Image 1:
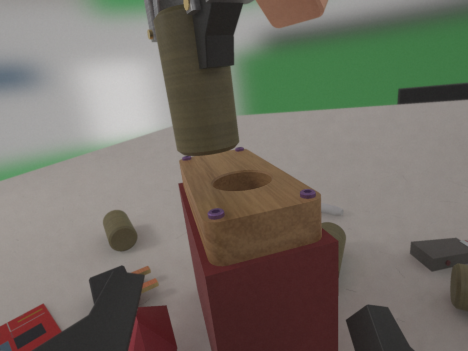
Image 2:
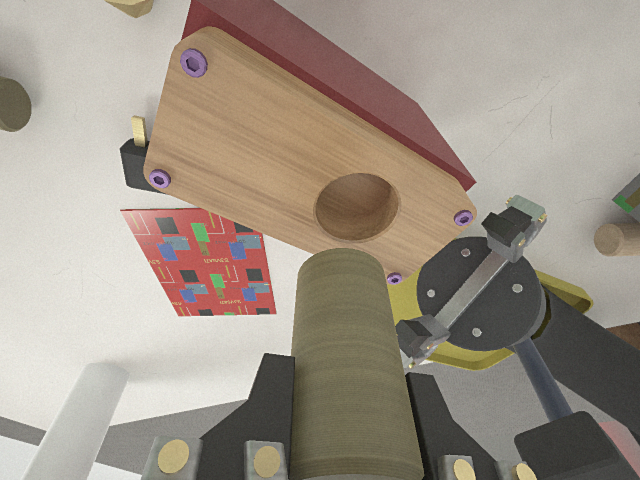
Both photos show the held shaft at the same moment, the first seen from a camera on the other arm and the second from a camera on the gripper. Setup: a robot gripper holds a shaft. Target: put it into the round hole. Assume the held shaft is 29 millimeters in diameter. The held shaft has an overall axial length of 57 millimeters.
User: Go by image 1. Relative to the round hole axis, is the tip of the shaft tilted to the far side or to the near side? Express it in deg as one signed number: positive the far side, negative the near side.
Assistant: -1.5
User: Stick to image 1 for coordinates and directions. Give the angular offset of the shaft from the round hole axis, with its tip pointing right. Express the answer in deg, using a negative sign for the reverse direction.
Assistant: 0.7
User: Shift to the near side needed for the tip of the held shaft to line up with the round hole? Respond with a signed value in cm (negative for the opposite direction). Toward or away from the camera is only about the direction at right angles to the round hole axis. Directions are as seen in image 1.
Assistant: -0.4
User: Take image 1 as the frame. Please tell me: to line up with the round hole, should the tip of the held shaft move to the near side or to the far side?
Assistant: Far side
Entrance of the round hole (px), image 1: (242, 179)
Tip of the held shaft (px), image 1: (209, 149)
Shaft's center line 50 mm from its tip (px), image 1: (191, 31)
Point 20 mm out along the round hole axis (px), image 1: (237, 140)
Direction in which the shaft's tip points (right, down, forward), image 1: [0.12, 0.95, 0.28]
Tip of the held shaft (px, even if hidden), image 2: (340, 275)
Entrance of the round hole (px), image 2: (356, 211)
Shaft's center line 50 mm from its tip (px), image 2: (350, 448)
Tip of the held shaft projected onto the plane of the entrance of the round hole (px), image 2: (337, 239)
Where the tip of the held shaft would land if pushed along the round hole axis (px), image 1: (214, 185)
